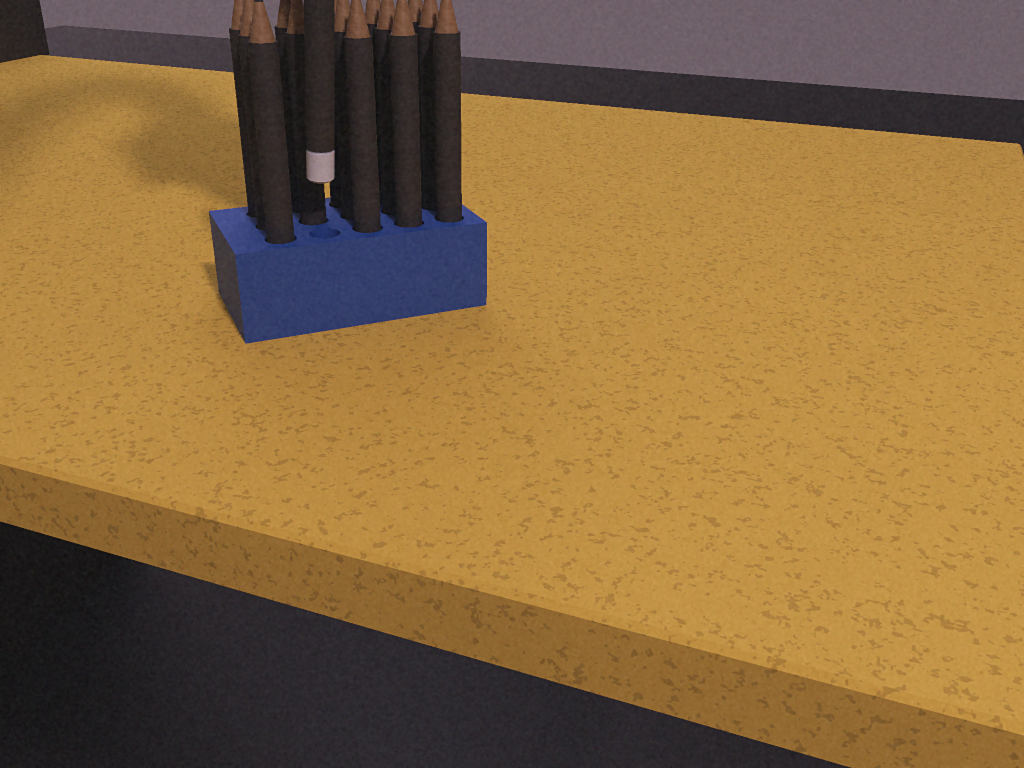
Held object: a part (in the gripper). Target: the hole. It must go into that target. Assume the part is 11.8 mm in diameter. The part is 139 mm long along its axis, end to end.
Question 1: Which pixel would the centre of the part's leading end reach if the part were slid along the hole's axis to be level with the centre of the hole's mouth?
[324, 233]
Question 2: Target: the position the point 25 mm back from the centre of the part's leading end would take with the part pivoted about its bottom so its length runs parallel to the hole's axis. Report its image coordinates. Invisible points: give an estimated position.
[316, 120]
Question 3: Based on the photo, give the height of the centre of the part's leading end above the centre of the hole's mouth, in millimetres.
24.1
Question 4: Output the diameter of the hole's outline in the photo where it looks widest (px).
31
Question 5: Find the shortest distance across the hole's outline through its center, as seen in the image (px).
10
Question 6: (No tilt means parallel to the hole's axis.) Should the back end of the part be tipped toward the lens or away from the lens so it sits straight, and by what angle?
Away from the lens, 5°
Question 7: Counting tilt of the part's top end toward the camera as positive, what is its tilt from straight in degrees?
5°
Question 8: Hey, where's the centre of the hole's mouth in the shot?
[324, 233]
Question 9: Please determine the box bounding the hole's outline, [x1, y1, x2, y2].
[309, 228, 340, 238]
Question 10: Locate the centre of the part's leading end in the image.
[320, 179]
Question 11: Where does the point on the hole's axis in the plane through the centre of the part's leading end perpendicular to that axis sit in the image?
[321, 179]
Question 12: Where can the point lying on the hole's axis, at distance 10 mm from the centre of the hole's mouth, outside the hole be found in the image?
[323, 211]
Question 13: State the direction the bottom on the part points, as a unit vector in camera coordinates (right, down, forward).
[-0.09, 0.85, 0.52]
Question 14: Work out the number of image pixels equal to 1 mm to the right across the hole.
2.3
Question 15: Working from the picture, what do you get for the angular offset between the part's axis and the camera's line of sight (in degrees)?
69
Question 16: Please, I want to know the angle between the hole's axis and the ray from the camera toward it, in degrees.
72
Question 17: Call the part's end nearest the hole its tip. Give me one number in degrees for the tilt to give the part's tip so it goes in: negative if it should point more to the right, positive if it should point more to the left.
-3°
